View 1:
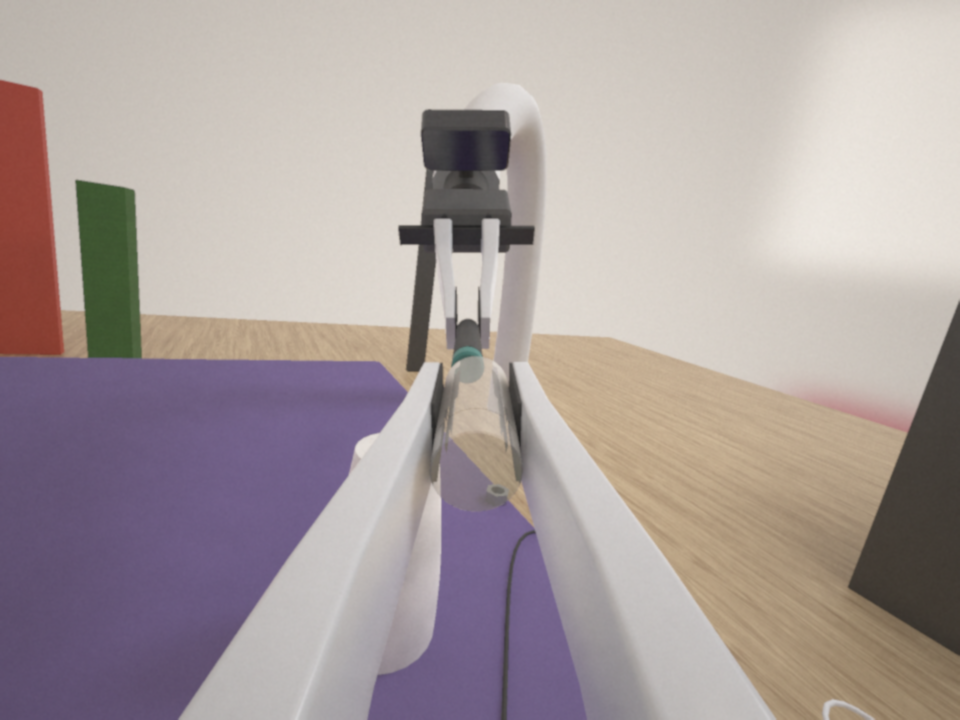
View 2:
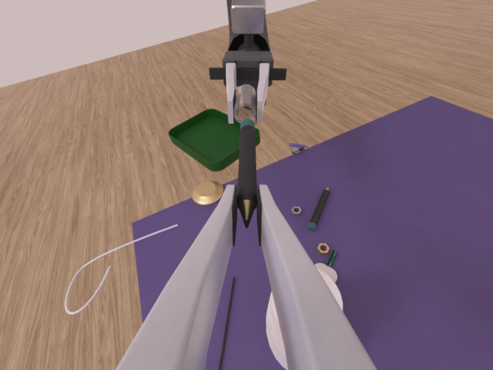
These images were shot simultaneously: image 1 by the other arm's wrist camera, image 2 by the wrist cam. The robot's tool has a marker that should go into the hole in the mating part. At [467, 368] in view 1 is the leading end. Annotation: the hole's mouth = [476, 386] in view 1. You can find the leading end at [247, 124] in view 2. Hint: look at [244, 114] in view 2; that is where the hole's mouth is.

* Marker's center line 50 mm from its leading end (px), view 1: [467, 342]
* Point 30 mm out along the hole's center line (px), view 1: [476, 358]
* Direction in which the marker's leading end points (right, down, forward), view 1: [0.03, 0.23, -0.97]
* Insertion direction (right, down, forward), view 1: [0.01, 0.32, -0.95]
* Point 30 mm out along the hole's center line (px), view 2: [243, 129]
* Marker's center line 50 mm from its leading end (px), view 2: [247, 162]
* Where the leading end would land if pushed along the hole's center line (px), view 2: [248, 114]
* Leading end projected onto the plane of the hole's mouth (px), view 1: [466, 388]

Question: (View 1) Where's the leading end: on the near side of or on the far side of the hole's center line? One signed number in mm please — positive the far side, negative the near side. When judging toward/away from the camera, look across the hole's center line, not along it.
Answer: 1

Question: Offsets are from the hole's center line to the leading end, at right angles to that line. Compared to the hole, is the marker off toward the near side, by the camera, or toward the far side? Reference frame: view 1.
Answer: Toward the far side, 1 mm.

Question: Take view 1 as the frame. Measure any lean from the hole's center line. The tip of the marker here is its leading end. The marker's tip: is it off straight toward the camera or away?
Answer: Toward, by 5°.

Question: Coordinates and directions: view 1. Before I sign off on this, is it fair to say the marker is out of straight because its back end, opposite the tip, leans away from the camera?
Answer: Yes

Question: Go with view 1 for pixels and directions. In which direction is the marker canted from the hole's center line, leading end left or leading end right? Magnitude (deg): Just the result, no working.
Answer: Right, 1°

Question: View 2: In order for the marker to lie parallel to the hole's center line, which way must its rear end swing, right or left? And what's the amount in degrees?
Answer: Left, 1°

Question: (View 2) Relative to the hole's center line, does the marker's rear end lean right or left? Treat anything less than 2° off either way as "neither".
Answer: neither

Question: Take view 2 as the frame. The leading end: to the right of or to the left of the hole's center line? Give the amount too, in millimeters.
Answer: Right, 3 mm

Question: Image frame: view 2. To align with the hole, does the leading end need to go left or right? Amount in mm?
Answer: Left, 3 mm
